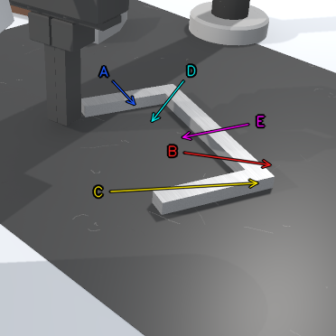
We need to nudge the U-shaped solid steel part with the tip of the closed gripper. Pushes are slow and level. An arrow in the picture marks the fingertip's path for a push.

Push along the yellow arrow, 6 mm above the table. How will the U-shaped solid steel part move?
It slides, and turns counterclockwise by about 30° (seen from above).
